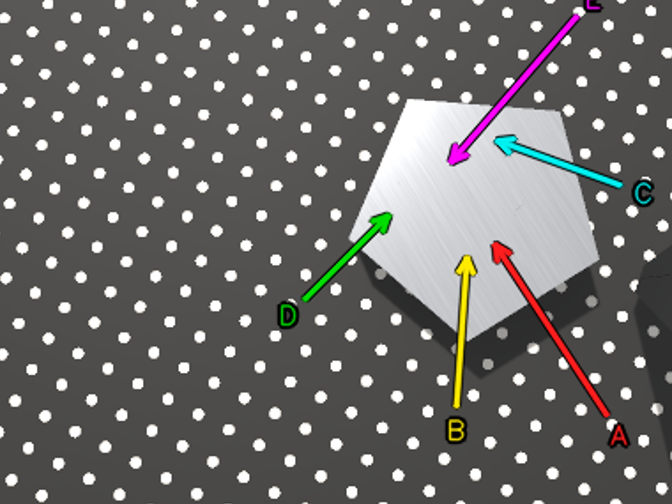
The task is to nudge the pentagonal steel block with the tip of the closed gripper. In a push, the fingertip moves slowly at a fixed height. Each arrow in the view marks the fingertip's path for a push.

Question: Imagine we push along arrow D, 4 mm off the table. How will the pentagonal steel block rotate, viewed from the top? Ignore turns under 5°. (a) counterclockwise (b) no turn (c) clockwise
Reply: c
